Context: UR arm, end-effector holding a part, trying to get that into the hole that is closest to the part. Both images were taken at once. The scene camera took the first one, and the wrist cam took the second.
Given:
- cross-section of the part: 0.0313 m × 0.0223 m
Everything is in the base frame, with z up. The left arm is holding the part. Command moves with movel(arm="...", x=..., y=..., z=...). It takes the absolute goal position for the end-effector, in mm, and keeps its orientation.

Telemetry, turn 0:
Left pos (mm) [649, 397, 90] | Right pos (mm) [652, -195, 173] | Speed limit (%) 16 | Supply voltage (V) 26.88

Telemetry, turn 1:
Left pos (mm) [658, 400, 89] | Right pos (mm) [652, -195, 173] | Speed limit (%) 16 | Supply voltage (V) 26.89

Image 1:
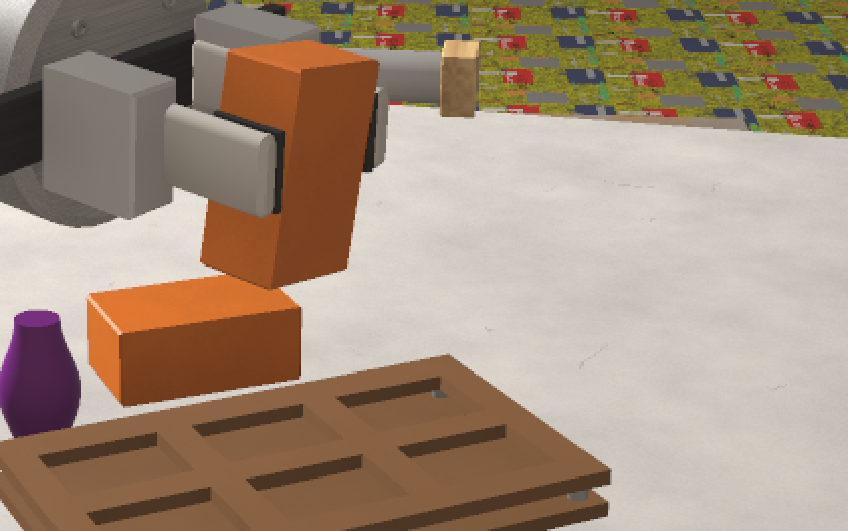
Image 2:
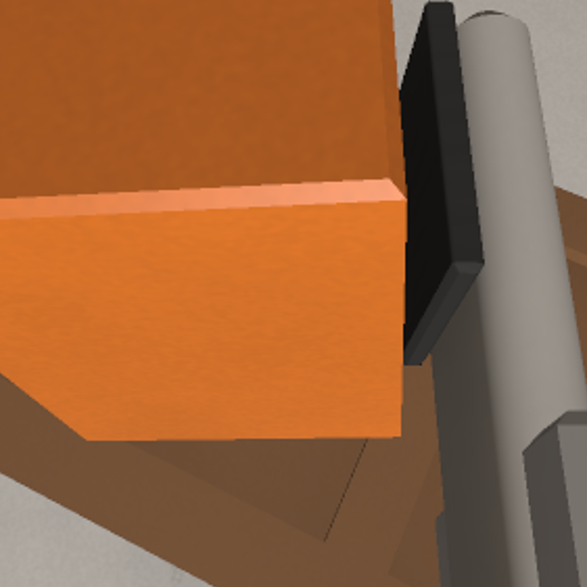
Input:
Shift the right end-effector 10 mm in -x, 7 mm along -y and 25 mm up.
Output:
movel(arm="right", x=642, y=-202, z=198)
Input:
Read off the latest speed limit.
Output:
16%
